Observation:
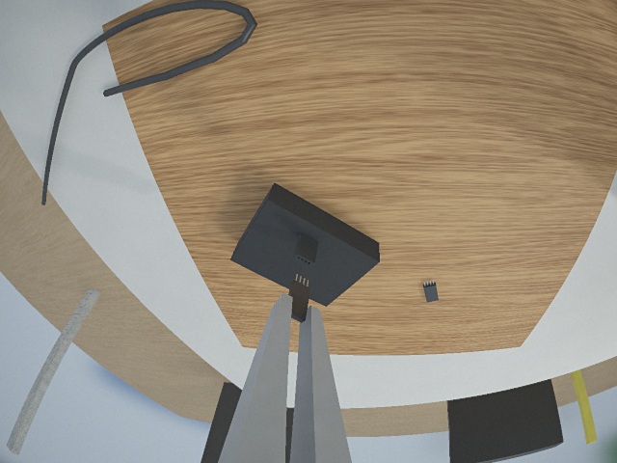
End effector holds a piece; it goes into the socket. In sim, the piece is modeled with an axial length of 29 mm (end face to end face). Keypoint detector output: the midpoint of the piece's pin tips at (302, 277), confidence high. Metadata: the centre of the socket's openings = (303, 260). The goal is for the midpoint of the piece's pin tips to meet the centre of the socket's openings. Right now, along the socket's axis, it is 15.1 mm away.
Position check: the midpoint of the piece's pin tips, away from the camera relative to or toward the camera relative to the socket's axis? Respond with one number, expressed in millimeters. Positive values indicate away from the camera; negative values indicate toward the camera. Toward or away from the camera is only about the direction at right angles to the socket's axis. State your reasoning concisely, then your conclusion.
Leading end at (302, 277), socket at (303, 260)
Gap along the axis ≈ 15.1 mm
Pushed straight in, it lands at (306, 258)
Its miss has a component of 2.3 px toward the camera
Scale that way ≈ 1.12 px/mm
Offset = 2.3 / 1.12 = 2.1 mm
Final answer: -2.1
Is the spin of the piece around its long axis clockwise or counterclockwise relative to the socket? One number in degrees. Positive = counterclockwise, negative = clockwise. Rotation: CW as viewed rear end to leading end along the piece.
-4
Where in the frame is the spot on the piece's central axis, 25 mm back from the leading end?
(295, 311)
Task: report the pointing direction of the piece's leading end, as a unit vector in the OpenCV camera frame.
[0.13, -0.61, 0.78]
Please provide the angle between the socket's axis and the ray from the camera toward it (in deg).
47 deg
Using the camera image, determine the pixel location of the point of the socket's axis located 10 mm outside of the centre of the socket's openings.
(301, 272)
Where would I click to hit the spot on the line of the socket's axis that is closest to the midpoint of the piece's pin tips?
(300, 279)
